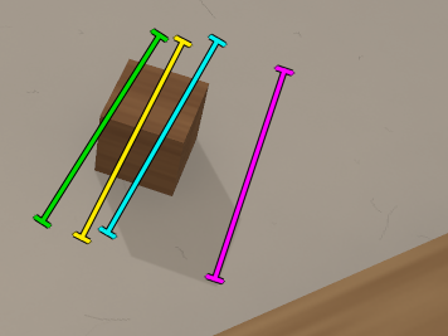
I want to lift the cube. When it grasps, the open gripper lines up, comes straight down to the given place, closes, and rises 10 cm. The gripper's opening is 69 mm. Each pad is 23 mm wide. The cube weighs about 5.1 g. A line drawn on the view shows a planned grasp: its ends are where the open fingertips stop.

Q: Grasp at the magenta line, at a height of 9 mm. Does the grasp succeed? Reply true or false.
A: false
